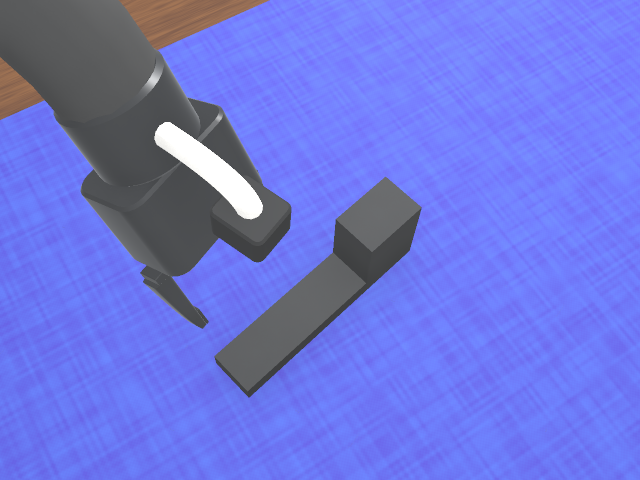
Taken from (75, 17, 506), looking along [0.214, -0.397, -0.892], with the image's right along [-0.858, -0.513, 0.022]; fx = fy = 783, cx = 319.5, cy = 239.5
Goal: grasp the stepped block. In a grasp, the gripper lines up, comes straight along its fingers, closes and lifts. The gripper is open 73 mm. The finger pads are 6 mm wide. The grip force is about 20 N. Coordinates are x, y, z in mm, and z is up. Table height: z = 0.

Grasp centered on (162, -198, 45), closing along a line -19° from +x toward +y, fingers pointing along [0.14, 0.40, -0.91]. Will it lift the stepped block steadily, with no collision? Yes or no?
Yes
